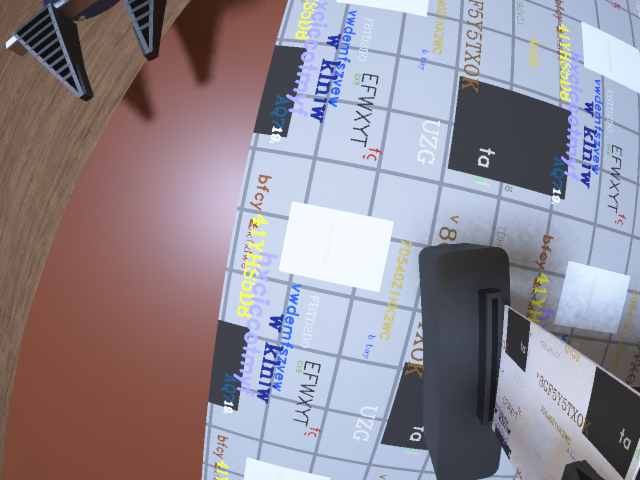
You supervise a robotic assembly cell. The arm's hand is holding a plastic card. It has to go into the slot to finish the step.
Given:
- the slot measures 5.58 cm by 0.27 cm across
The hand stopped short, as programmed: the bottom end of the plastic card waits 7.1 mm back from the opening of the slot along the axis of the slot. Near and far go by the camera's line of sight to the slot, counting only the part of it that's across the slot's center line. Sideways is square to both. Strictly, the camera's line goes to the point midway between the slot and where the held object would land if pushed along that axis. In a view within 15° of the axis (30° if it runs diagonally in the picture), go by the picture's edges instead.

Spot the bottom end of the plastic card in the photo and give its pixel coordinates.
[500, 370]
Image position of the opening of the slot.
[494, 363]
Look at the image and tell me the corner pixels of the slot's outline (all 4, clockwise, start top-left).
[491, 298], [498, 297], [493, 420], [488, 421]
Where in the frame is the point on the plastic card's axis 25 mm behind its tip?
[523, 398]
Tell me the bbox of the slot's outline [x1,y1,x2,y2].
[488, 297, 498, 421]
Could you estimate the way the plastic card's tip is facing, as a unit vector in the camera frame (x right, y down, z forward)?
[0.14, -0.05, 0.99]
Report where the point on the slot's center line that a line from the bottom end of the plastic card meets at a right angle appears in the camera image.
[500, 369]
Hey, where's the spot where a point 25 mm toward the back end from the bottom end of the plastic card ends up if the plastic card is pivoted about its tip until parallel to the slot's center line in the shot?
[525, 396]
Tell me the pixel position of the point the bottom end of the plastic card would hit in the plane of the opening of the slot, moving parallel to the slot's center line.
[494, 364]
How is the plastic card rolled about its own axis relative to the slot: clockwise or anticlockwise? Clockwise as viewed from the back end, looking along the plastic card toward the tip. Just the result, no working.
Clockwise
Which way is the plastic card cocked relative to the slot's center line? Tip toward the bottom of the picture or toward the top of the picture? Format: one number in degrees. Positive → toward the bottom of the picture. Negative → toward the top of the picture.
-2
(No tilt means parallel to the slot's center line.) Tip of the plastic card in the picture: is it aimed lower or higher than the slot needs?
higher
